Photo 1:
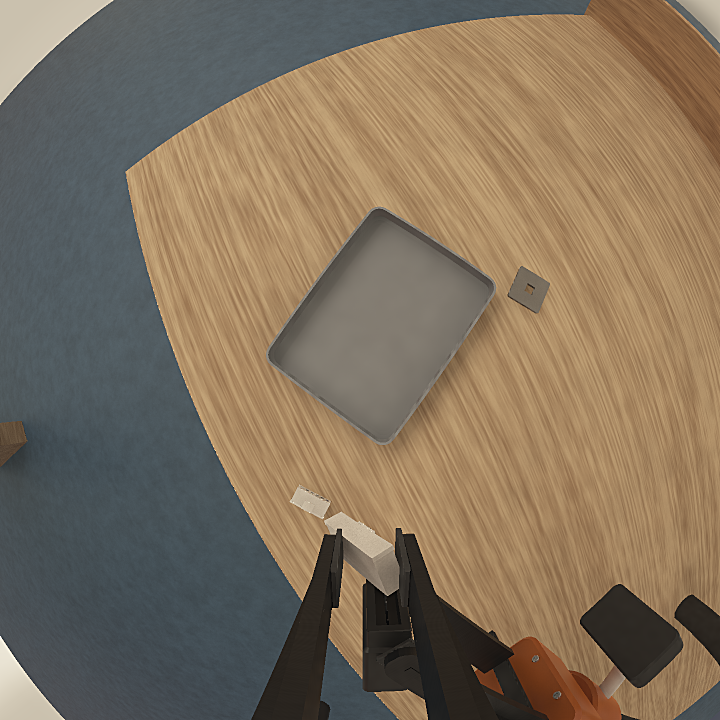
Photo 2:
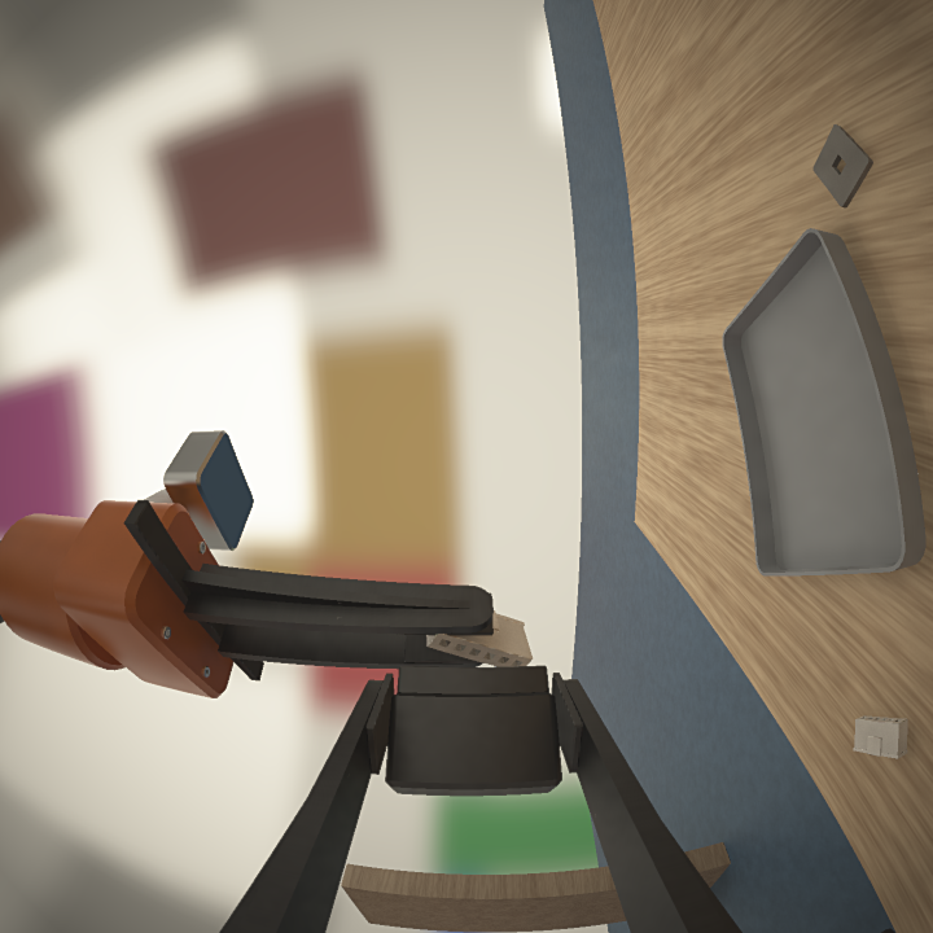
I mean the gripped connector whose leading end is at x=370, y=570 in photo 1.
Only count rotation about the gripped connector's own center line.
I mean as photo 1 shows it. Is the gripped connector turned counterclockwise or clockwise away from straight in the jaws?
counterclockwise
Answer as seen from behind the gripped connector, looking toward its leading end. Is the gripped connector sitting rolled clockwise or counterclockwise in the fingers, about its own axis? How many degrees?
counterclockwise, 31.1°
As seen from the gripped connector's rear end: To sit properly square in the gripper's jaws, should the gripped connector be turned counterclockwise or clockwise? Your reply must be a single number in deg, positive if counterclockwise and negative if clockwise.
-31.1
